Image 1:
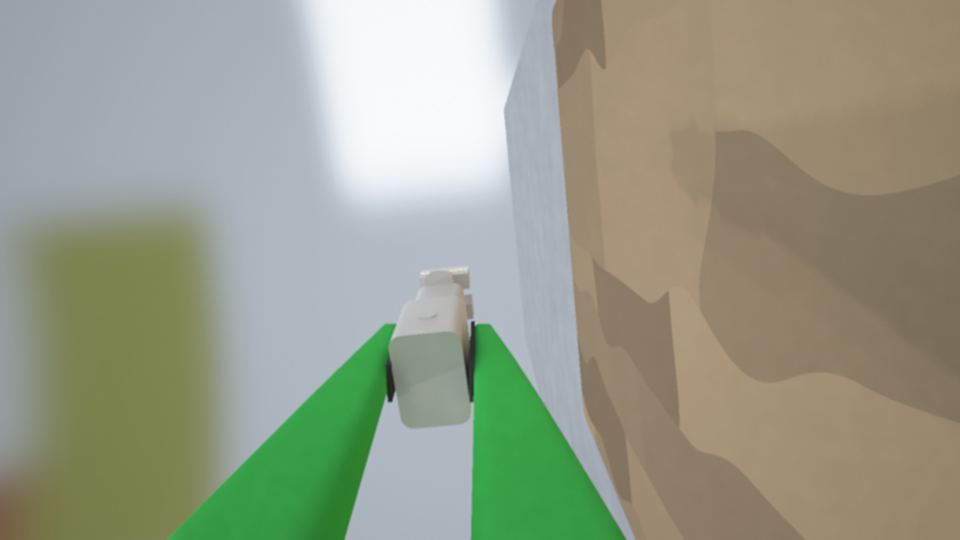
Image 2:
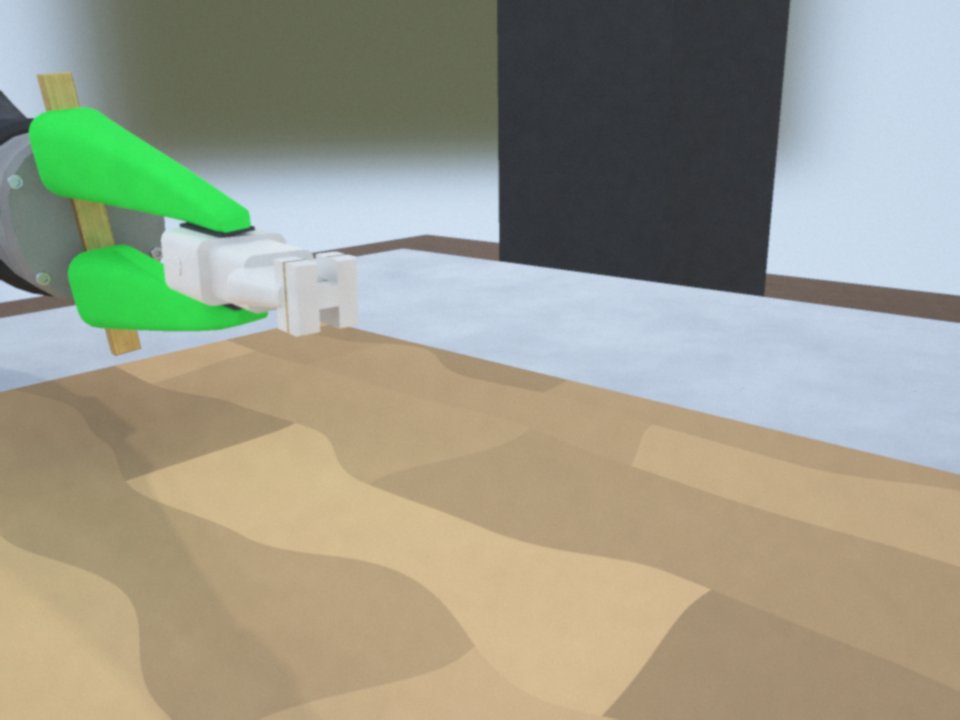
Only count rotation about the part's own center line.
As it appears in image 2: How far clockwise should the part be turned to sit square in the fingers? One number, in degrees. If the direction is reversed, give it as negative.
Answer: -7
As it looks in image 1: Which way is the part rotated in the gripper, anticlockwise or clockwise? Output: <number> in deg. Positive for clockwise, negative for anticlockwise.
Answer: -7
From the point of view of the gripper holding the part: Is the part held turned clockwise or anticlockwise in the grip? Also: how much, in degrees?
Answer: anticlockwise, 7°
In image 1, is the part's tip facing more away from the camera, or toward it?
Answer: away
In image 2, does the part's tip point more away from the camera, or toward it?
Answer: toward
